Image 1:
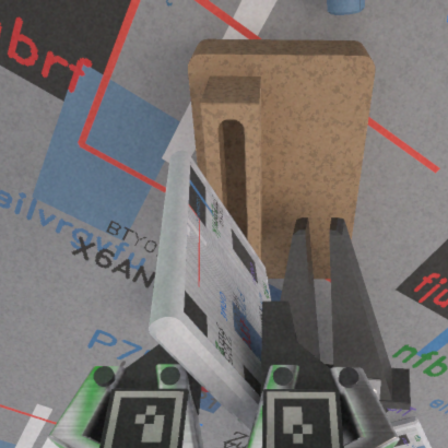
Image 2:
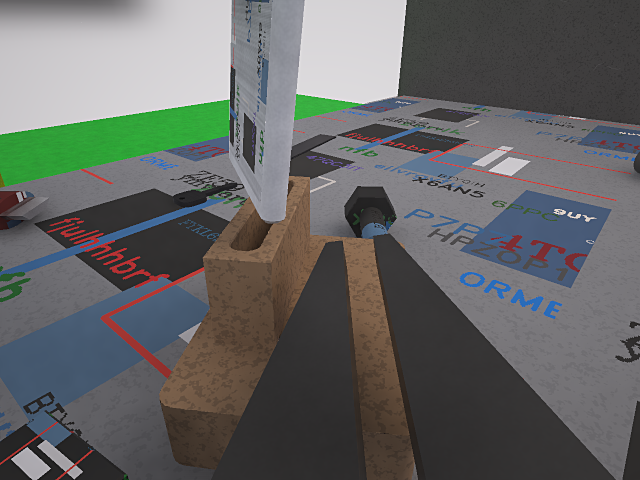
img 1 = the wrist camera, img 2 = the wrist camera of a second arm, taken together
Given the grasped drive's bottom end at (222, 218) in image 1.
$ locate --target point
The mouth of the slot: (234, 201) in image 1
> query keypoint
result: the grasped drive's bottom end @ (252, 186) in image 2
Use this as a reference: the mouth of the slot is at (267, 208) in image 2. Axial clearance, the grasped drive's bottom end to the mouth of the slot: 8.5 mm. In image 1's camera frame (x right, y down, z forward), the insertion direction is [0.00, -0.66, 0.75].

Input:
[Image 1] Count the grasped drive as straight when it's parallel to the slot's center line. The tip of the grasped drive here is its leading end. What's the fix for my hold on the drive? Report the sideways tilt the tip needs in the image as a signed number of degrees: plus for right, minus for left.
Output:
6°
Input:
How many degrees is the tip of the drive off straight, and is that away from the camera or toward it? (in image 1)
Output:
2°, away from the camera
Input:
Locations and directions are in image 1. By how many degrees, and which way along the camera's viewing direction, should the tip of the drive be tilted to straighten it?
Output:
2° toward the camera
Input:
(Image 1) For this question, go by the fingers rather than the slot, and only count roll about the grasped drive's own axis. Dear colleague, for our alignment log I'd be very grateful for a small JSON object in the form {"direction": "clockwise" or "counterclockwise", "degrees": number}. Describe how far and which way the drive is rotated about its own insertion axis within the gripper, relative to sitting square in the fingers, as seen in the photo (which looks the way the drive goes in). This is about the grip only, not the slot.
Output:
{"direction": "counterclockwise", "degrees": 28}
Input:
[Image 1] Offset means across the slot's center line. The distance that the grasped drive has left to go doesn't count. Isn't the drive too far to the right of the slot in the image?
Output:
No
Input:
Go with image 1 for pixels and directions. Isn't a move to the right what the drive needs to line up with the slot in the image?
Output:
Yes
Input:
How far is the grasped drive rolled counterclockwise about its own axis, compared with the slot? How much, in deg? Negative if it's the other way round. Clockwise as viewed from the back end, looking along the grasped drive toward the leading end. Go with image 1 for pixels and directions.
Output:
28
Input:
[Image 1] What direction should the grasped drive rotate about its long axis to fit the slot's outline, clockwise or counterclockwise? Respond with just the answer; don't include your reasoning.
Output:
clockwise
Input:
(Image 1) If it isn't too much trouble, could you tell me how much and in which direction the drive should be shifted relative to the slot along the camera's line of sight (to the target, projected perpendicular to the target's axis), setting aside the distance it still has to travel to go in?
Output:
2.9 mm toward the camera
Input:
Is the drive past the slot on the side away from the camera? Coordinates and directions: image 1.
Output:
Yes
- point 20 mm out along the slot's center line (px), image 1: (231, 229)
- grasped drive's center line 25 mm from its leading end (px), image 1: (224, 257)
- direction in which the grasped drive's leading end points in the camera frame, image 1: [-0.11, -0.65, 0.75]
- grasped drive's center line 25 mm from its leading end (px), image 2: (256, 109)
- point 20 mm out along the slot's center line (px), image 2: (264, 151)
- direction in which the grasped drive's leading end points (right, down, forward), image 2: [-0.12, 0.87, 0.47]
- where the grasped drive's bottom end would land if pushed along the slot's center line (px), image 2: (254, 210)
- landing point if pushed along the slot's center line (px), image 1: (223, 206)
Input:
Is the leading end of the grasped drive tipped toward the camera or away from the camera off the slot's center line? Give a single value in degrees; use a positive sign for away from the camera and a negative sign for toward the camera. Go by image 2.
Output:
1
